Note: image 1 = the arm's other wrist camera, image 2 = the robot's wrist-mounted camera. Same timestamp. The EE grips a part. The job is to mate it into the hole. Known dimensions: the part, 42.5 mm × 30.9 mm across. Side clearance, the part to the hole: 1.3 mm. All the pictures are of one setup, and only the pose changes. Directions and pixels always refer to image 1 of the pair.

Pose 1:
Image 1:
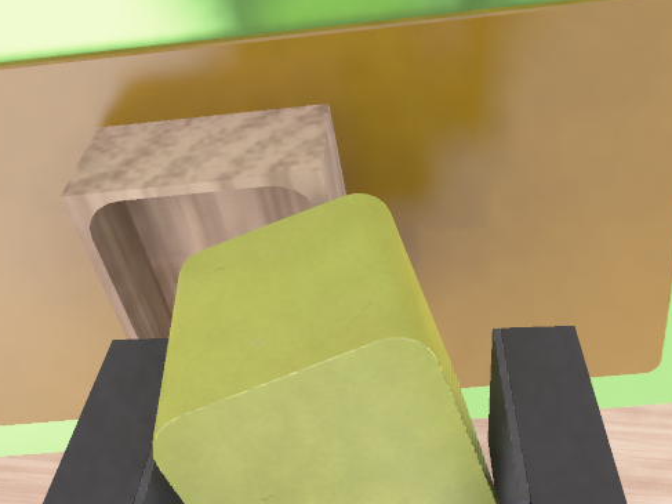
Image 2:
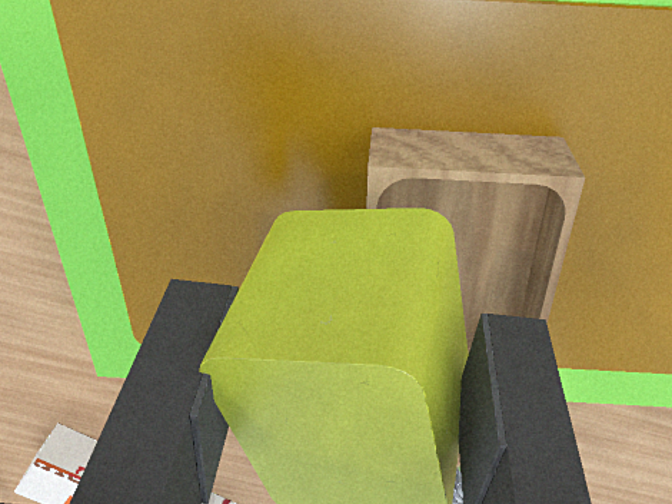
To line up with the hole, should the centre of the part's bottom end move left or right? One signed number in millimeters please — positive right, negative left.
-15.2

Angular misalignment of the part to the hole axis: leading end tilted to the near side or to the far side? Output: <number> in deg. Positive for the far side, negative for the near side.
12

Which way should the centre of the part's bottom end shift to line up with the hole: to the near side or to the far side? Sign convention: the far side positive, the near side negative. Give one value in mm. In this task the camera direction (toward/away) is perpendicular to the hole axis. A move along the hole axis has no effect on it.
3.8

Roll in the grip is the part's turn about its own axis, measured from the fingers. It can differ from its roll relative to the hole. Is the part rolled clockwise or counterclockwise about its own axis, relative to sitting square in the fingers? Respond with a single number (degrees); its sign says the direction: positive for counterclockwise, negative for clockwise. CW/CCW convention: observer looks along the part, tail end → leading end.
17
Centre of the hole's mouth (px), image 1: [231, 305]
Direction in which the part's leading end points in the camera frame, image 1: [-0.16, -0.44, 0.88]
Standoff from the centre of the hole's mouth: 7.3 mm

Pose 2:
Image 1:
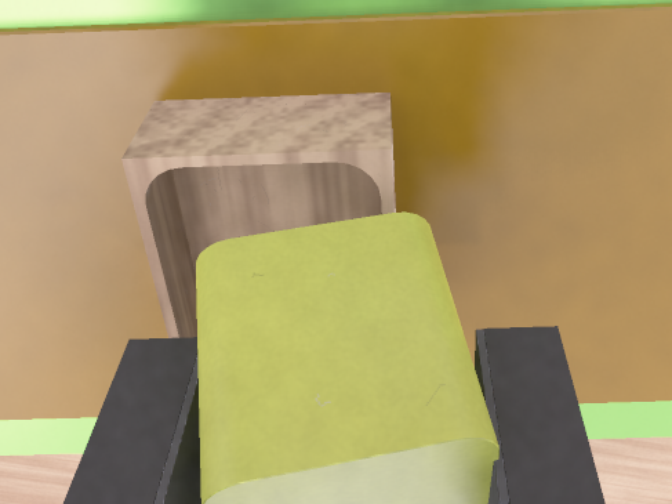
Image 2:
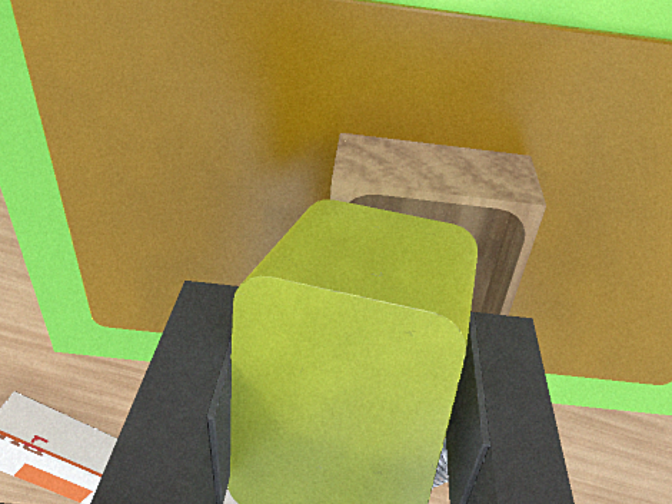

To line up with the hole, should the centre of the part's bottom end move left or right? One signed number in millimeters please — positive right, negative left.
-7.8

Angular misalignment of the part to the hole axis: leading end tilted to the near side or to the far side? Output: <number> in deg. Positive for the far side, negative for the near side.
-10

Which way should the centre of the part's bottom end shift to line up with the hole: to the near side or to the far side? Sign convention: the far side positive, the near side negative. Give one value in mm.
1.4

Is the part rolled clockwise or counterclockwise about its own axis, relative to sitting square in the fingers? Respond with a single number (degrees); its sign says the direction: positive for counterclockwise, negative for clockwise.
-1
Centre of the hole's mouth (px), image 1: [276, 290]
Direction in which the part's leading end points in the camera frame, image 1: [-0.20, -0.69, 0.70]
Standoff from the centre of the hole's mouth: 7.0 mm

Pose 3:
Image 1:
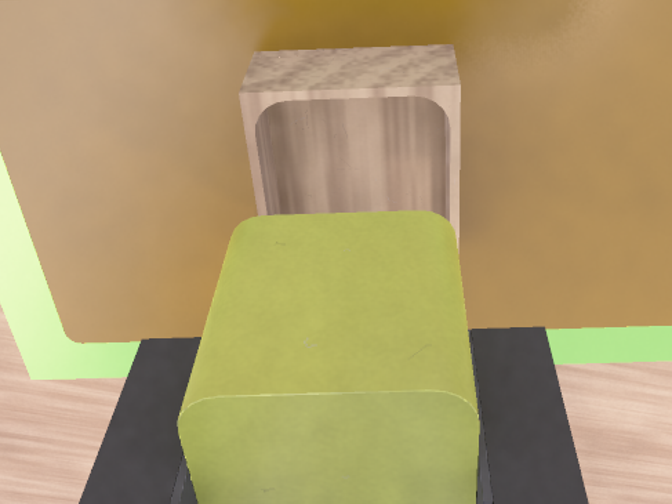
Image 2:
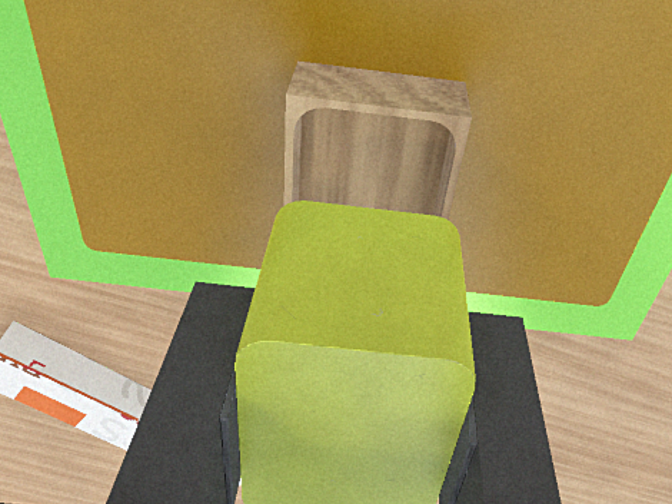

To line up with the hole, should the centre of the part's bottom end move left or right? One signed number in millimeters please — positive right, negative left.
0.0

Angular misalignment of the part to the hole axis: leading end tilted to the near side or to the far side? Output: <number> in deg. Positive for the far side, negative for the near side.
0

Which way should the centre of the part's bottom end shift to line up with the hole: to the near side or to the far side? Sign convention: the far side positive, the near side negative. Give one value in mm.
0.0

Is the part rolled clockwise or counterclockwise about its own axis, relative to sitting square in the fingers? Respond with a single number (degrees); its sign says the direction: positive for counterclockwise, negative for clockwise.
0
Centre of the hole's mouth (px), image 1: [358, 209]
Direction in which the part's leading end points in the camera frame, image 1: [0.00, -0.53, 0.85]
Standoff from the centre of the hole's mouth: 31.5 mm
